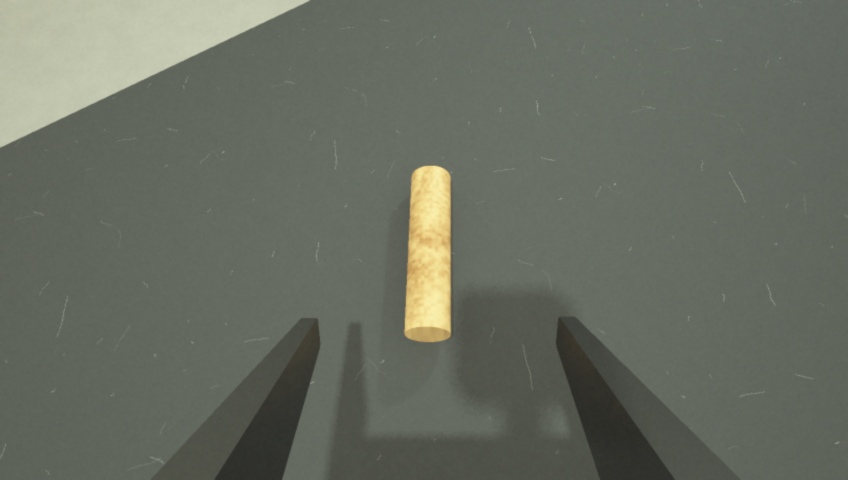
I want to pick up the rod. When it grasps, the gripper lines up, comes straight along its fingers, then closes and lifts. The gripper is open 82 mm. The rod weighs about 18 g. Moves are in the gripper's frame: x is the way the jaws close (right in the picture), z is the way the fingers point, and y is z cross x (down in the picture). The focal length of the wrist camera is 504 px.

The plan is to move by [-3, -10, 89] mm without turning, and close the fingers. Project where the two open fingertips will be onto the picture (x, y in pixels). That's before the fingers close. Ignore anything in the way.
[348, 223] and [510, 222]

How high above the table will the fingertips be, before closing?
13 mm

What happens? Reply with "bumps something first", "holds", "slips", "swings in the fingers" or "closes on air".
holds
